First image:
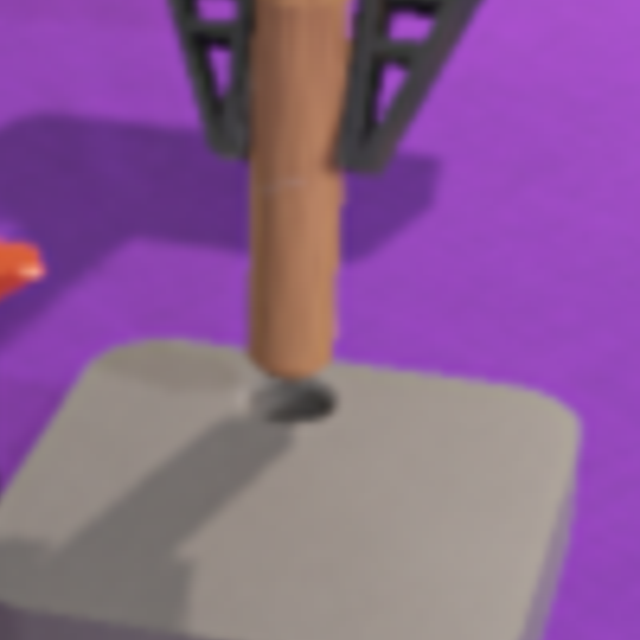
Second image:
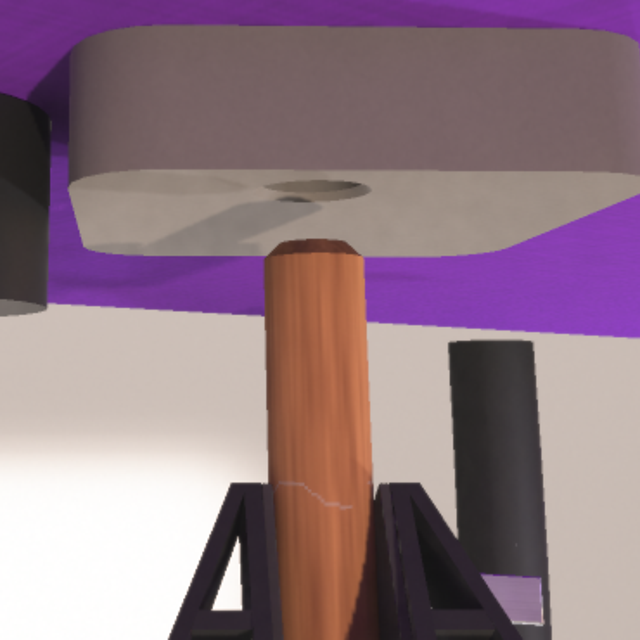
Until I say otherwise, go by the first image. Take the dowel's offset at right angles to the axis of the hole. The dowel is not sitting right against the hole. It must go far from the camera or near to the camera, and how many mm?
Far from the camera, by 1.6 mm.
